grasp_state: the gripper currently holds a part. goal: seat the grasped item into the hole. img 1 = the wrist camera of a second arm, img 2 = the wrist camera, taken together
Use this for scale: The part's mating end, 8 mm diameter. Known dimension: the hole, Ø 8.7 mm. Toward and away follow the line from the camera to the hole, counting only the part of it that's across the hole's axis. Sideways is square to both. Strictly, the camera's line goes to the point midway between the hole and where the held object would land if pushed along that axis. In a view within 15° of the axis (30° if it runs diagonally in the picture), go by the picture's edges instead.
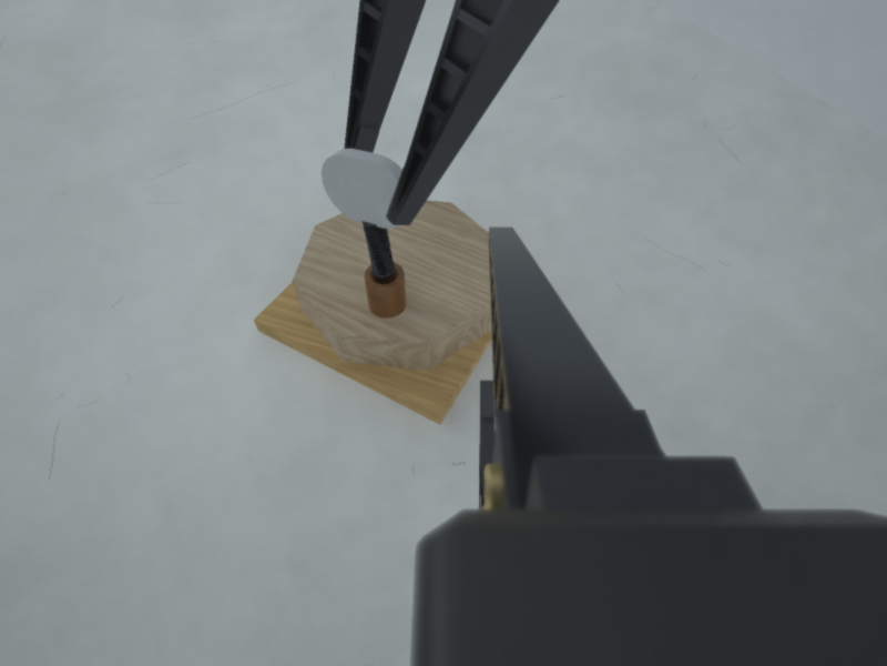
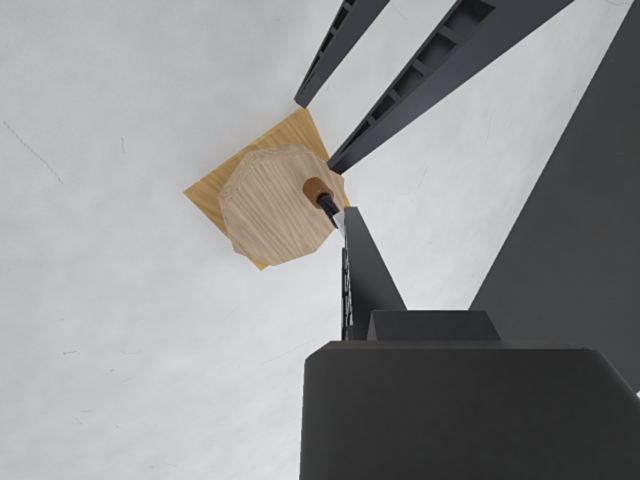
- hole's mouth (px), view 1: x=384, y=274
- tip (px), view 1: x=383, y=271
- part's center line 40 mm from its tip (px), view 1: x=363, y=165
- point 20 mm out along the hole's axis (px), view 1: x=379, y=231
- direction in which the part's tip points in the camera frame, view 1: [0.08, 0.71, 0.70]
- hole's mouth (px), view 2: x=323, y=199
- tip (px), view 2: x=324, y=200
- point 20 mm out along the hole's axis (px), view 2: x=339, y=216
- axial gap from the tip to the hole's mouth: 1.6 mm
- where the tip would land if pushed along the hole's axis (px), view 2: x=323, y=199
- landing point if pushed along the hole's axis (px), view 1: x=384, y=274
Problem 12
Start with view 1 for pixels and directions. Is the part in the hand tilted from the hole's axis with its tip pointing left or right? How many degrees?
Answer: right, 4°
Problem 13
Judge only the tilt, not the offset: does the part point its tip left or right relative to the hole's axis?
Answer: right
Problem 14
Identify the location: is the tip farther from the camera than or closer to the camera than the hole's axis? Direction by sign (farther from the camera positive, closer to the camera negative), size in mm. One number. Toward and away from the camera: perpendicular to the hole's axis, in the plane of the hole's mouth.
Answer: 0.0
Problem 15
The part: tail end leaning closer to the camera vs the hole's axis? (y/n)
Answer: no
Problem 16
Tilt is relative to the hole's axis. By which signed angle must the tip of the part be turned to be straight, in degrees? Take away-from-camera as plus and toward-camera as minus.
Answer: +8°
